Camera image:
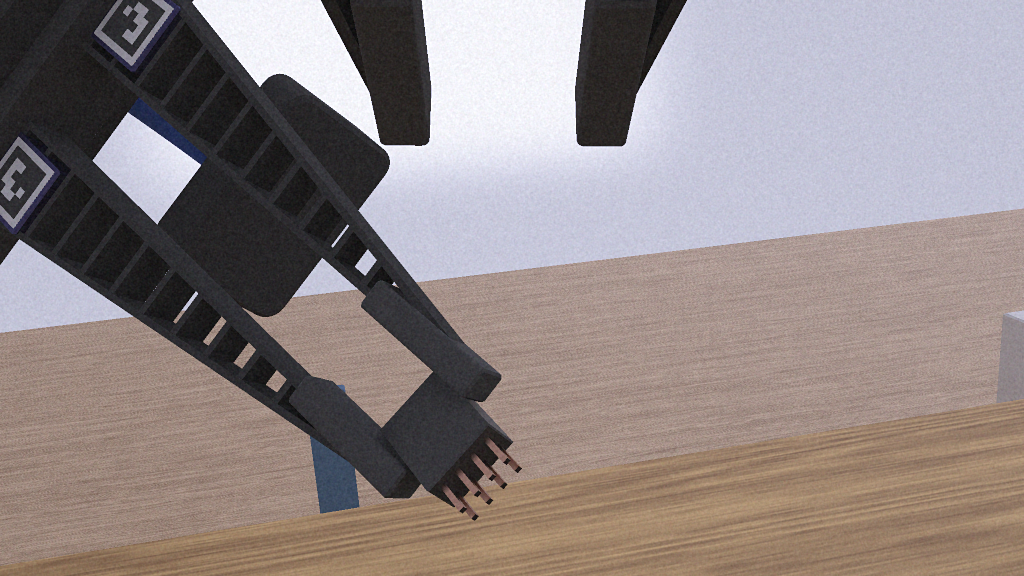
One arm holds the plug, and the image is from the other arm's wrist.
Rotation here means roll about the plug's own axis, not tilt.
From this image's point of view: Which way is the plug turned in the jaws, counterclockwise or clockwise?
clockwise
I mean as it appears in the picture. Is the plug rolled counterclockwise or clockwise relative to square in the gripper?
clockwise
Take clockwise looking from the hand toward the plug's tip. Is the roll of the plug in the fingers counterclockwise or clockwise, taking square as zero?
counterclockwise
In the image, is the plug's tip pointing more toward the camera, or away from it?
toward
